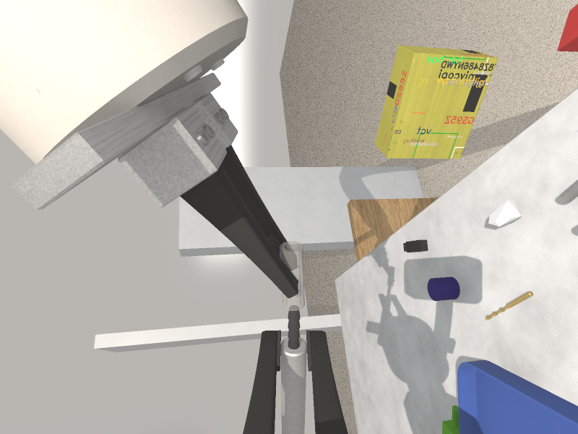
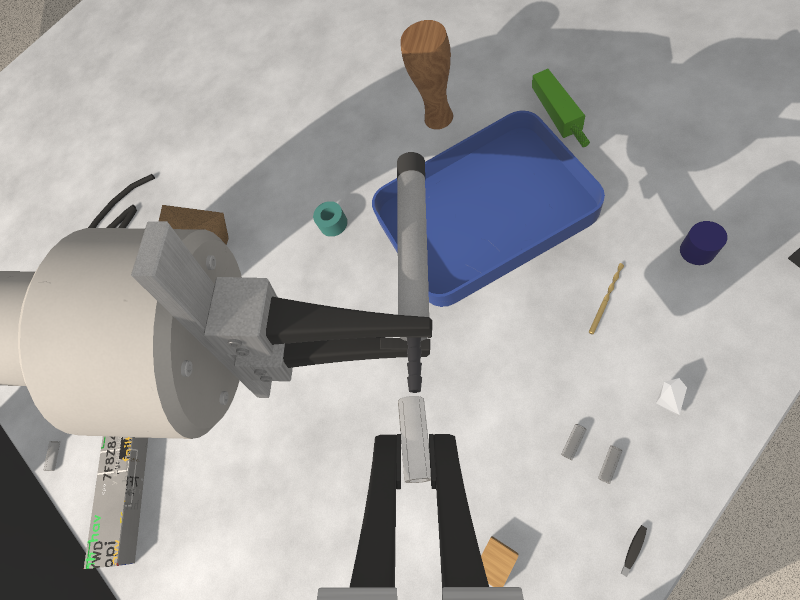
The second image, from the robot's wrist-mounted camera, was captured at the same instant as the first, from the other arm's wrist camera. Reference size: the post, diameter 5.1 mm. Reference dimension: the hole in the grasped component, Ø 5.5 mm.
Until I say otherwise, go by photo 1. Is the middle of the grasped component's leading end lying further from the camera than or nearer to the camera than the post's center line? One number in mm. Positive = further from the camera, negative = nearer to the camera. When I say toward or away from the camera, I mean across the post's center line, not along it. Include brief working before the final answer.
Photo 1: leading end at (293,304), post at (294,308)
Photo 2: leading end at (410,399), post at (414,391)
Let g be the gap along the axis, d the offset away from photo 1's camera, and s the offset to the right in photo 1
s ≈ -0.2 mm
In photo 1 it looks 1.3 mm out along the axis: 0.76 g + 0.65 d = 1.3
In photo 2 it looks -1.4 mm across the axis (right is positive): 1.0 d - 0.03 s = -1.4
Solving: g = 2.9 mm, d = -1.4 mm
=> -1.4

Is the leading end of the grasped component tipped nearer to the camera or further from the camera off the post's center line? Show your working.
If it were straight, the grasped component would be seen about 50° from end-on
It's seen about 55° from end-on
Its tail end leans 55 - 50 = 5° further from the camera, so its leading end points nearer to the camera
=> Nearer
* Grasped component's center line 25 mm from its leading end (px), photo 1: (291,247)
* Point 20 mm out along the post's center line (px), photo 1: (294,265)
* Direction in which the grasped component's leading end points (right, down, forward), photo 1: [0.04, 0.93, 0.37]
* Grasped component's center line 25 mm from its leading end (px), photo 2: (418,479)
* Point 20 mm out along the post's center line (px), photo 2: (415,453)
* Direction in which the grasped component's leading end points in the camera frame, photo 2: [-0.08, -0.88, 0.47]
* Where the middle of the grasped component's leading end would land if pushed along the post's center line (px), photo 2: (410,391)
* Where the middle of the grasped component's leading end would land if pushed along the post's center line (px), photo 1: (293,310)

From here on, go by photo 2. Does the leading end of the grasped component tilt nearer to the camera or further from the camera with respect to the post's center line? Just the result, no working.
Further

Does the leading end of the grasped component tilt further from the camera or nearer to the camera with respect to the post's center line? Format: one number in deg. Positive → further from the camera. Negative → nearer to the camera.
2
